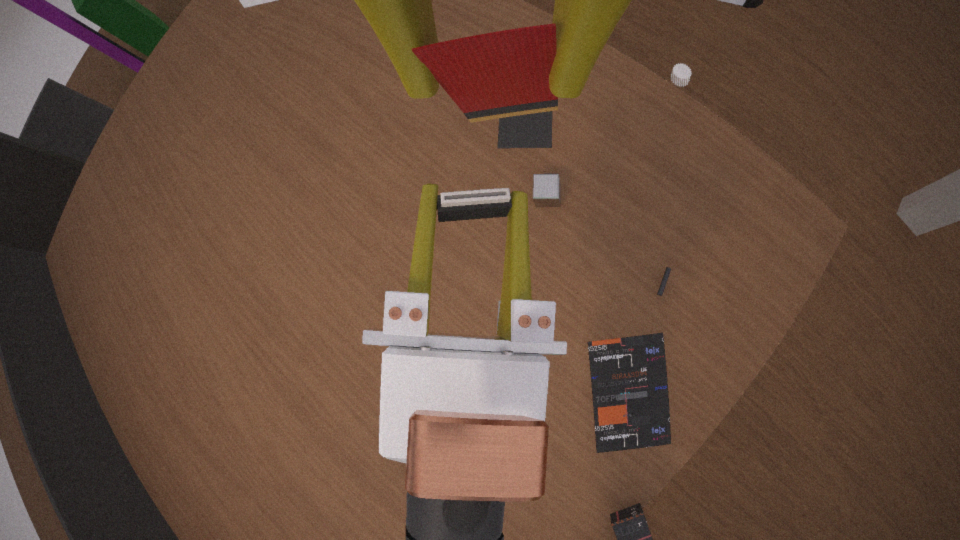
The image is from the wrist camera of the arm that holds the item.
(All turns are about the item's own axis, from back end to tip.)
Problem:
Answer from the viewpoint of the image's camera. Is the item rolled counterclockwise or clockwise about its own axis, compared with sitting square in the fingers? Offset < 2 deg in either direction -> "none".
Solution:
counterclockwise
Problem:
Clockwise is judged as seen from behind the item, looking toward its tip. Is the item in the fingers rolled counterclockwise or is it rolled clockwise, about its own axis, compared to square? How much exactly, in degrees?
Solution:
counterclockwise, 7 deg
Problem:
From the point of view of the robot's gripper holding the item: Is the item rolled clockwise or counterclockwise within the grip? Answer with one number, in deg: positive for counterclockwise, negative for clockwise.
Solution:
7
